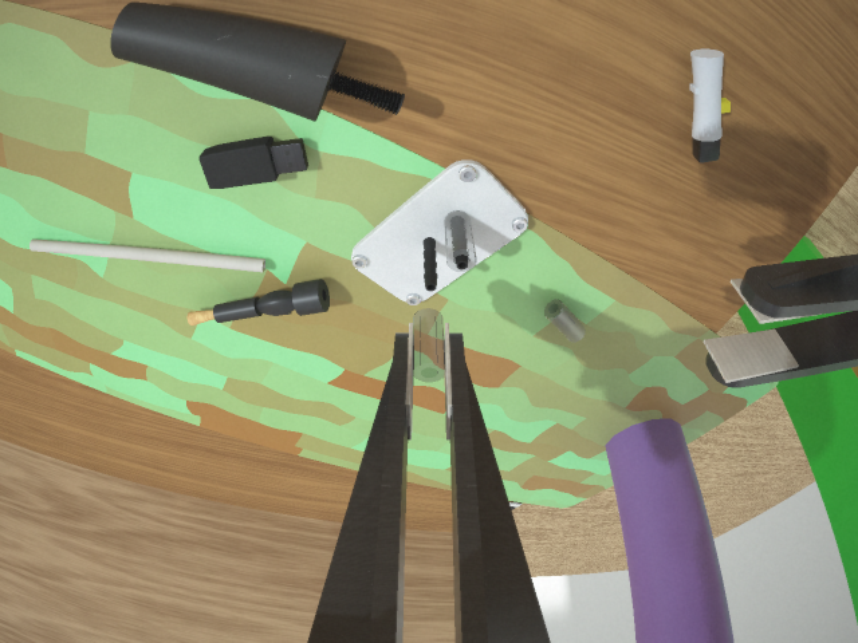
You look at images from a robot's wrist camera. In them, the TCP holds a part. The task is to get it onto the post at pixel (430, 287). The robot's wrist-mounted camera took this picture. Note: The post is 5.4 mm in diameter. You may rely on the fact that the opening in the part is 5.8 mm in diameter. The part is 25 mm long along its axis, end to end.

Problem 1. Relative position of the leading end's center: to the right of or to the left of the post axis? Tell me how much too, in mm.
left, 1.5 mm
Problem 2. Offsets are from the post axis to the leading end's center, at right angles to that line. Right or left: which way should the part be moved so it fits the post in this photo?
right
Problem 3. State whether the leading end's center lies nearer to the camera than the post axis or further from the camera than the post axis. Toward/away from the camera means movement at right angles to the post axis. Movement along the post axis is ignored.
further
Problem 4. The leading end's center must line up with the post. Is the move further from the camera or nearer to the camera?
nearer
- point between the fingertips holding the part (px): (429, 341)
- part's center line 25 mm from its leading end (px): (429, 372)
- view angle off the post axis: 43.4°
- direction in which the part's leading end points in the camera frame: [-0.02, -0.74, 0.67]
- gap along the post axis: 10.3 mm
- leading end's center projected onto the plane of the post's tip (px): (427, 298)
